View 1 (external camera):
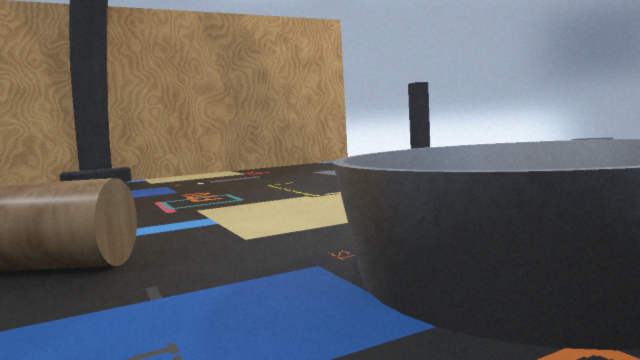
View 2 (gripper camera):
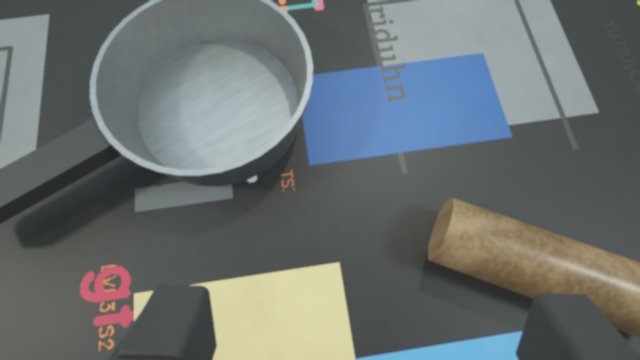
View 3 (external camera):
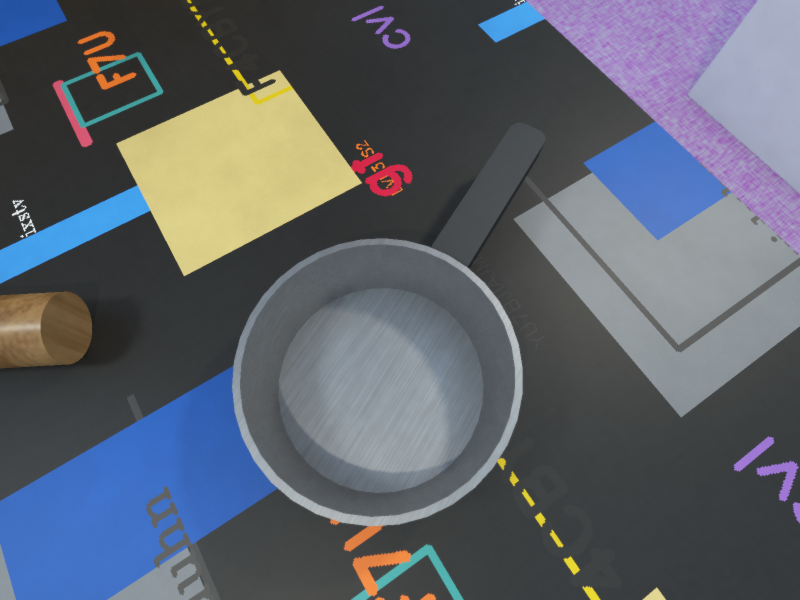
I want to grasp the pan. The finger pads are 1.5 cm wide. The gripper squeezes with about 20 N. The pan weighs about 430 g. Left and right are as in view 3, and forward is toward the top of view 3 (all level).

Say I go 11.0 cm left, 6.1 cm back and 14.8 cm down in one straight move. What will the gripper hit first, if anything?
The wooden rod
